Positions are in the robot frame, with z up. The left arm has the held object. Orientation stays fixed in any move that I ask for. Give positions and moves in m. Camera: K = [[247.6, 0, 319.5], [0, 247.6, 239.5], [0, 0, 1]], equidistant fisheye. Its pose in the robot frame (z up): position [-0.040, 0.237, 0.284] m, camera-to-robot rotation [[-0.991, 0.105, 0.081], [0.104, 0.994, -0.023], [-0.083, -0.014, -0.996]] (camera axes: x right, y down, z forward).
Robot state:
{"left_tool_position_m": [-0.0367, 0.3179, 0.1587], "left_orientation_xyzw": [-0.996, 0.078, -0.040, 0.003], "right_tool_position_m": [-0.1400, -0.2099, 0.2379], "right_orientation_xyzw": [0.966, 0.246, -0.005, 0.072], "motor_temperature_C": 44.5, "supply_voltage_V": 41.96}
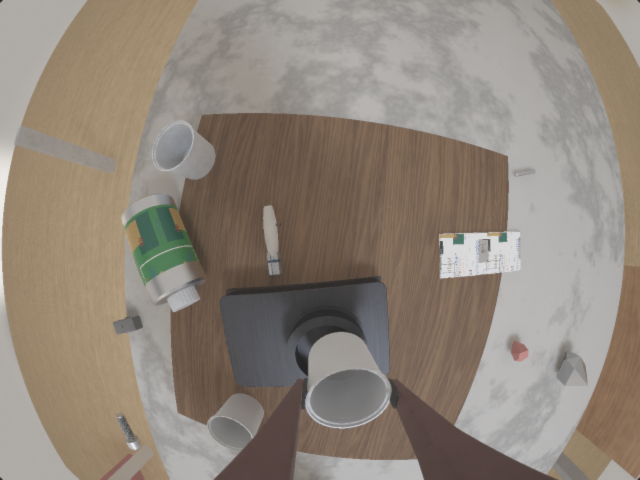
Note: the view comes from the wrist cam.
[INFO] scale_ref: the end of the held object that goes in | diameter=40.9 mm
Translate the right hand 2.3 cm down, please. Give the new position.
[-0.1400, -0.2099, 0.2149]
